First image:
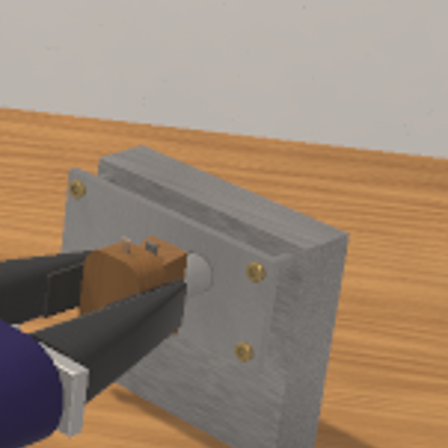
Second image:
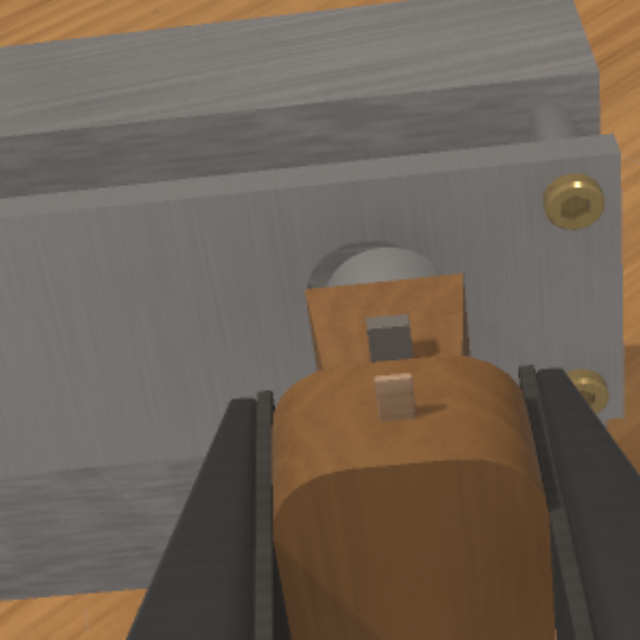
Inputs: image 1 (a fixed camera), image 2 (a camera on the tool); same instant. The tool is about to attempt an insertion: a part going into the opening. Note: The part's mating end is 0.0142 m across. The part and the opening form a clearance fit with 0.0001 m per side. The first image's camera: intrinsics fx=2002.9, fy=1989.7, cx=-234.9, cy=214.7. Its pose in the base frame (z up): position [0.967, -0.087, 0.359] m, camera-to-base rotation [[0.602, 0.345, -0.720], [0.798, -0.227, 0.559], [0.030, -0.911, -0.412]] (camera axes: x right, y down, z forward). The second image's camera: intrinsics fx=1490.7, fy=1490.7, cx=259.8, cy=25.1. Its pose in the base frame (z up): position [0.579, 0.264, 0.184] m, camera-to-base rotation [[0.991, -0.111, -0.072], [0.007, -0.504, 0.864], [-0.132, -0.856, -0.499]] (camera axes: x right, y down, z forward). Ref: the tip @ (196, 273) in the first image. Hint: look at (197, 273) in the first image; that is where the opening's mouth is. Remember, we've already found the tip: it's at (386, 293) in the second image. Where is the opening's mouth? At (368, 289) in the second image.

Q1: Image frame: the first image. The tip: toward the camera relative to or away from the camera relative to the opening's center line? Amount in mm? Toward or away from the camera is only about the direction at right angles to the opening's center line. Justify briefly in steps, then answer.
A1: The first image: tip at (196, 273), opening at (197, 273)
The second image: tip at (386, 293), opening at (368, 289)
Let g be the gap along the axis, d the offset away from the first image's camera, and s the offset downward in the first image
s ≈ 0.0 mm
In the first image it looks 0.2 mm out along the axis: 0.71 g + 0.71 d = 0.2
In the second image it looks 2.0 mm across the axis (right is positive): -0.78 d + 0.62 s = 2.0
Solving: g = 2.8 mm, d = -2.6 mm
So: 2.6 mm toward
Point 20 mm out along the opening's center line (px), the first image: (156, 287)
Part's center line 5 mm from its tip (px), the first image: (186, 276)
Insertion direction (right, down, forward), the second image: [0.00, -0.50, 0.86]
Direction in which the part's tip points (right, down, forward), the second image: [0.00, -0.50, 0.87]
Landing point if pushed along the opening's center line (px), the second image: (384, 277)
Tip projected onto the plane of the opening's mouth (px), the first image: (202, 271)
